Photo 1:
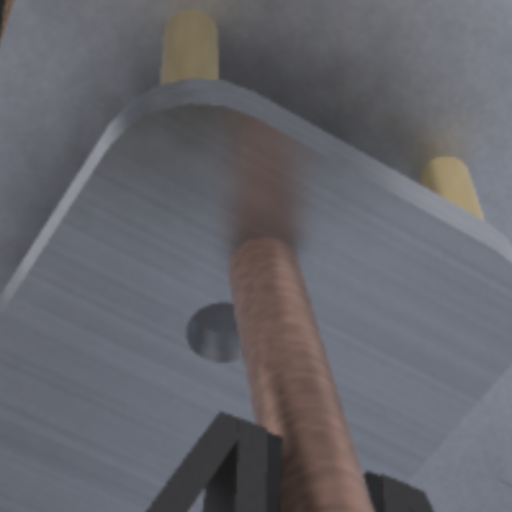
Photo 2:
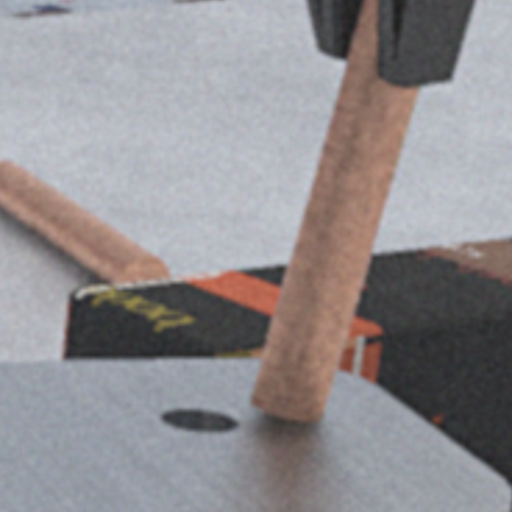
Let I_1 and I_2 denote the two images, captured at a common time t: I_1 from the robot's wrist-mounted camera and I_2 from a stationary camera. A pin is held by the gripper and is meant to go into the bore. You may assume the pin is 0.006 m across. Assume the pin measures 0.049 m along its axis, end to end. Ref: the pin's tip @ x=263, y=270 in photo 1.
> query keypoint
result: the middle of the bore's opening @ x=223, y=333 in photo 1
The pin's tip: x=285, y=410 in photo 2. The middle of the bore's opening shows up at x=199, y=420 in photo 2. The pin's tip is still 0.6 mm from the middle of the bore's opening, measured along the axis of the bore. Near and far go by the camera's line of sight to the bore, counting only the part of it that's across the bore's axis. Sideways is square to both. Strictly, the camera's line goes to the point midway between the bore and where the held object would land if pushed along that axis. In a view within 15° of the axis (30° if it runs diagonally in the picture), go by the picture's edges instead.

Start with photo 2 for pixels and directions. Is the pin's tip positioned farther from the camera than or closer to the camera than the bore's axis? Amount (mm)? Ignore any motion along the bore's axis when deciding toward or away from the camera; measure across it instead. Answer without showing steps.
3.6 mm farther
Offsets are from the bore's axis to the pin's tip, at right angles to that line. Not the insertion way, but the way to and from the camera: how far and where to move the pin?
3.6 mm closer to the camera
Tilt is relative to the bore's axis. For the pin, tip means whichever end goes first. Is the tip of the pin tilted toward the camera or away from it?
toward
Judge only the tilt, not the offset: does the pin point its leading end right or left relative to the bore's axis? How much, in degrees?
8° left
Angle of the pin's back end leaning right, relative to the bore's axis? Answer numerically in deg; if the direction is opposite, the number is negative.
+8
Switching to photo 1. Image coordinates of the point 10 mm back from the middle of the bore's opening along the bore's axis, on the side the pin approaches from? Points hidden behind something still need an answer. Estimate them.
x=224, y=407
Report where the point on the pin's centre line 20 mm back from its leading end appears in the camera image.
x=293, y=392
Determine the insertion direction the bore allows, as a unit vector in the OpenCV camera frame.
[-0.06, -0.52, 0.85]
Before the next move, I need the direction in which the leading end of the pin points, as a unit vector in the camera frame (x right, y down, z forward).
[-0.13, -0.40, 0.91]
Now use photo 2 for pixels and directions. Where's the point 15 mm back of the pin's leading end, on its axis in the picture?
x=336, y=237
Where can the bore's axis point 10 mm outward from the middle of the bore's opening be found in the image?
x=214, y=305
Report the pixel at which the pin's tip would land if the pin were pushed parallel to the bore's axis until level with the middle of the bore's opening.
x=284, y=417
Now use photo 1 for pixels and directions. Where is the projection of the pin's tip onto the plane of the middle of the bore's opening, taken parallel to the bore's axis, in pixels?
x=263, y=266
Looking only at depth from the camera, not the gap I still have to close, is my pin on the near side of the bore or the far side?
It's on the near side.
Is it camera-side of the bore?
Yes.
